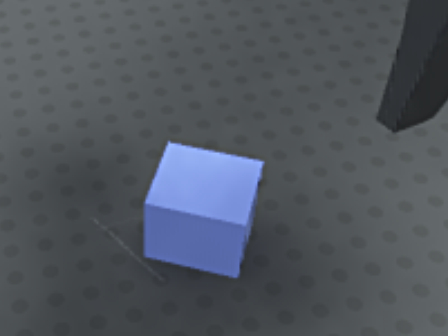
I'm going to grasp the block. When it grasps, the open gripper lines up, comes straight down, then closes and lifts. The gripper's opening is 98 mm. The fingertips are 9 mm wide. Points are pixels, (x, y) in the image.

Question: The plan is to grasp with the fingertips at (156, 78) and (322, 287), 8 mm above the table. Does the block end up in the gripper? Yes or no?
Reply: No
